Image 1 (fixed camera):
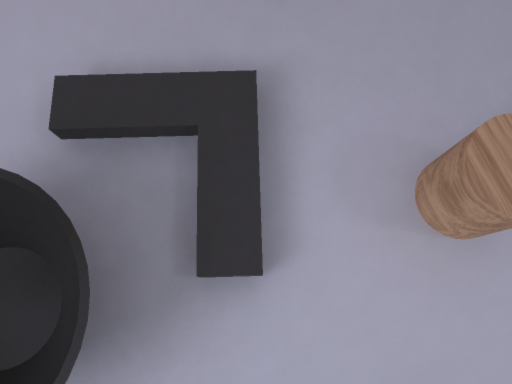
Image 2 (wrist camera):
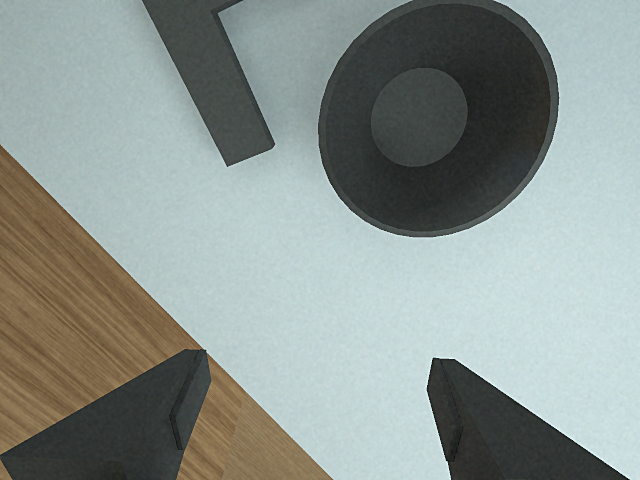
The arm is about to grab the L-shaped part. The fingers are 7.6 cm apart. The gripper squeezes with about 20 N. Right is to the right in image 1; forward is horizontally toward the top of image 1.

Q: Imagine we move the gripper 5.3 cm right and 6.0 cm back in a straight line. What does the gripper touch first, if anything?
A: Nothing
